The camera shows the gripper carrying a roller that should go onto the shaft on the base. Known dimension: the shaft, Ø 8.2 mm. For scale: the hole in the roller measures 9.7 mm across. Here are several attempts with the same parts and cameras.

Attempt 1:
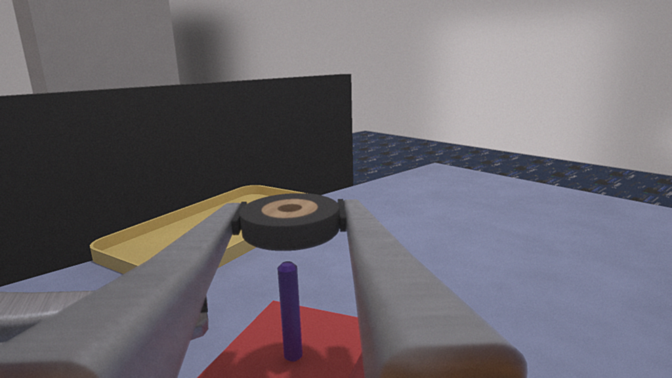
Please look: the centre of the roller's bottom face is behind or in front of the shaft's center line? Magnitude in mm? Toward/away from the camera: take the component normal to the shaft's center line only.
in front, 1 mm

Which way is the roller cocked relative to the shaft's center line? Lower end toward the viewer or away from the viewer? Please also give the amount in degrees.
0°

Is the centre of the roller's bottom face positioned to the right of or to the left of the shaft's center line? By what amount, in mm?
right, 3 mm

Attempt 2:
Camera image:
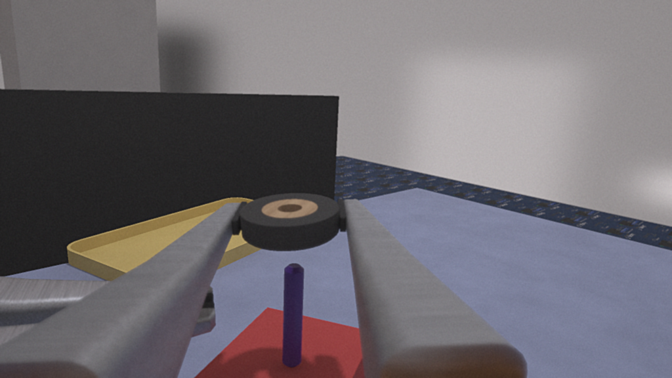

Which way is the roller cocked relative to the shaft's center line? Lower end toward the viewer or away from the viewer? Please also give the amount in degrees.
away, 3°

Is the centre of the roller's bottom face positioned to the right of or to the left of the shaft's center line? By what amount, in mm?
left, 2 mm

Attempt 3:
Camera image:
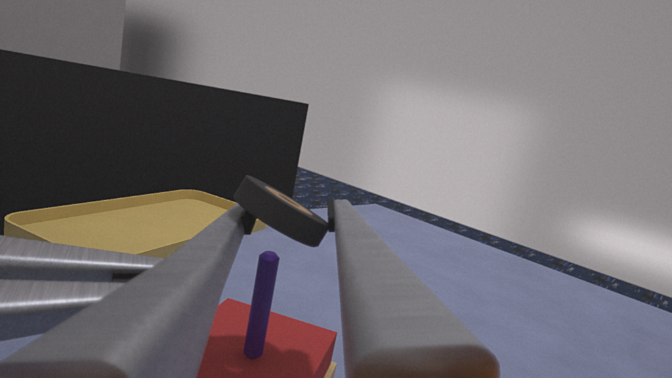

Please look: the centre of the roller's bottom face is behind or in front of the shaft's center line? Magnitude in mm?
behind, 1 mm

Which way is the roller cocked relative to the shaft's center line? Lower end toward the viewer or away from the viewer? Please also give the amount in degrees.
toward, 9°

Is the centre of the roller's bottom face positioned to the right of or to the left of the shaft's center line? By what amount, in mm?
0 mm

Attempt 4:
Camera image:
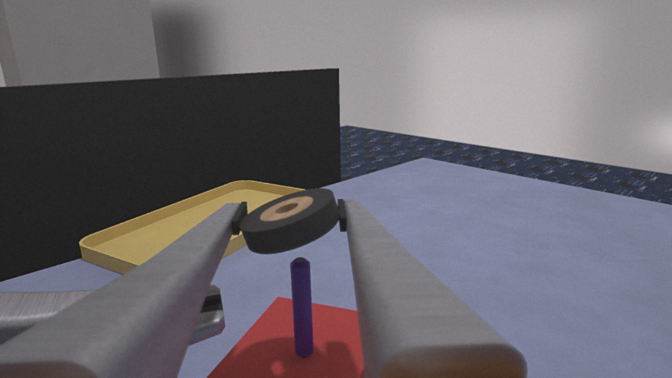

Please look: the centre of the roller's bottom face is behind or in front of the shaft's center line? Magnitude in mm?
0 mm

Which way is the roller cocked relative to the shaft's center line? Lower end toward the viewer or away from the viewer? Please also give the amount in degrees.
toward, 2°

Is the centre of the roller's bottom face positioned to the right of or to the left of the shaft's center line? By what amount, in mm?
left, 1 mm

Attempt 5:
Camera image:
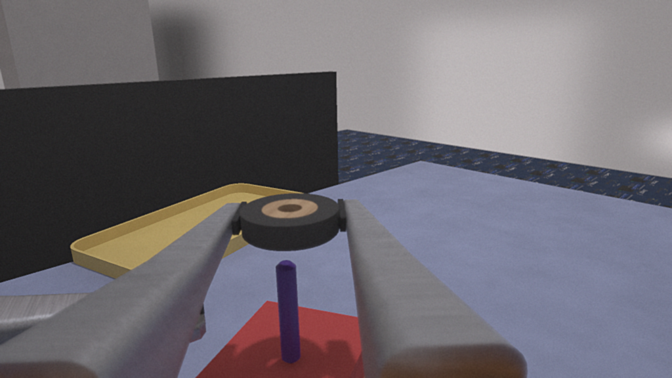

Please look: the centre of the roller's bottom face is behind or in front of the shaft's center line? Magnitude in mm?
behind, 4 mm

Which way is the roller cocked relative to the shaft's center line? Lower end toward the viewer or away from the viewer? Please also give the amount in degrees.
0°

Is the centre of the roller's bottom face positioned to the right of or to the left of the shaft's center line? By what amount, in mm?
right, 3 mm
